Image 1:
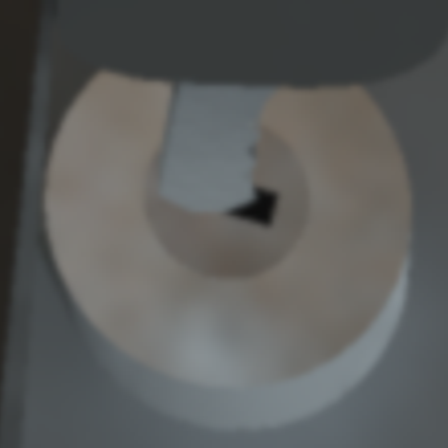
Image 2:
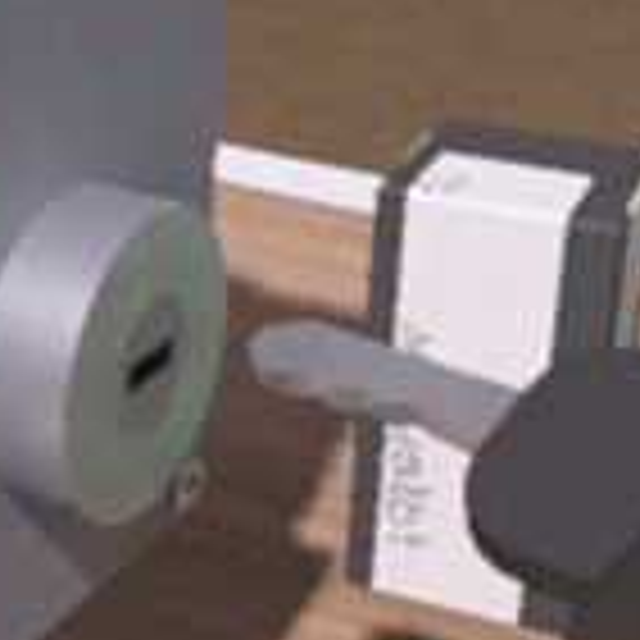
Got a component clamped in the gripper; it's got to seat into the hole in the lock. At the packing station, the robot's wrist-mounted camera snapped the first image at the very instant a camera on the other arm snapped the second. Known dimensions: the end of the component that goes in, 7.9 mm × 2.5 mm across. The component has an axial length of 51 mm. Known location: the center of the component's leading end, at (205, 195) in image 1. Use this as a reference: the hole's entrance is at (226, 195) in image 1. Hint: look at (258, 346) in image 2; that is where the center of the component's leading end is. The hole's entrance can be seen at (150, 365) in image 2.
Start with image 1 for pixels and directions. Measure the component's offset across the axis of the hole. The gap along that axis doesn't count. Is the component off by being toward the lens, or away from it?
Toward the lens, 4.7 mm.
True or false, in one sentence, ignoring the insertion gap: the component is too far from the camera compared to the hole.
False, it is not too far from the camera.
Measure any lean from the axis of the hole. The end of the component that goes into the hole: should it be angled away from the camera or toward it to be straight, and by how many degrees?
Toward the camera, 2°
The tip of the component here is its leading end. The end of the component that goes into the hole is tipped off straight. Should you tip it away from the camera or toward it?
toward
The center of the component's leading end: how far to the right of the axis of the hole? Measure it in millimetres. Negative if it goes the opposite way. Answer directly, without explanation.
-1.7
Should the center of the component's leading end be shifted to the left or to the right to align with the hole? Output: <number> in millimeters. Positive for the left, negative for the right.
-1.7
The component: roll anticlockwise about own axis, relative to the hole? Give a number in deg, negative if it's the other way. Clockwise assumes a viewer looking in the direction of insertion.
18
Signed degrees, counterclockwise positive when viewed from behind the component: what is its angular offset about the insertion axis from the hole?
+18
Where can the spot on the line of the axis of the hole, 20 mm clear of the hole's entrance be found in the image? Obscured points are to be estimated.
(218, 86)
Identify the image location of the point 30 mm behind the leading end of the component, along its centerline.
(244, 28)
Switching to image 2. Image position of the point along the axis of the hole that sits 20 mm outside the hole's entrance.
(345, 421)
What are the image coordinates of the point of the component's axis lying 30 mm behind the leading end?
(563, 451)
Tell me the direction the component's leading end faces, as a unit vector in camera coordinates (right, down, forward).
[-0.78, -0.25, 0.58]
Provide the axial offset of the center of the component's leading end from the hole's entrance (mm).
11.1 mm
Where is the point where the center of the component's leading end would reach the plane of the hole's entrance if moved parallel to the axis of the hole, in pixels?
(151, 317)
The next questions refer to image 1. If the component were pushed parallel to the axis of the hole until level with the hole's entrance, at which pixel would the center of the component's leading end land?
(210, 252)
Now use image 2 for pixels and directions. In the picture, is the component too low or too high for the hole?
It's too high in the picture.
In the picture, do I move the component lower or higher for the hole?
Move it lower in the picture.
